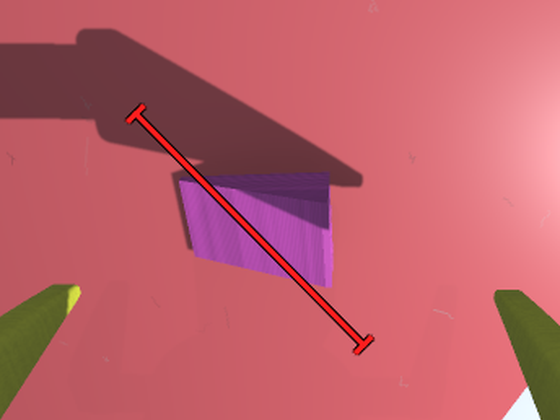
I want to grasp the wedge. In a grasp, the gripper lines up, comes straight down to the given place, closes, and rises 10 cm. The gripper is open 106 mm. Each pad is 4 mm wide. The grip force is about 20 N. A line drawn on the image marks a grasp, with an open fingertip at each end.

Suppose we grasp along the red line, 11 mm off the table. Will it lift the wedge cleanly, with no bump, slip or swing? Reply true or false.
false
